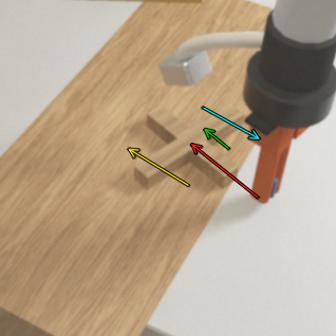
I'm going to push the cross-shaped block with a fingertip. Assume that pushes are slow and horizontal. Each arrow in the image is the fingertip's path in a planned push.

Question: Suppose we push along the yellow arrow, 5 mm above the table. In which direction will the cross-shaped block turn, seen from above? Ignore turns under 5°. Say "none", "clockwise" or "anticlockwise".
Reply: clockwise
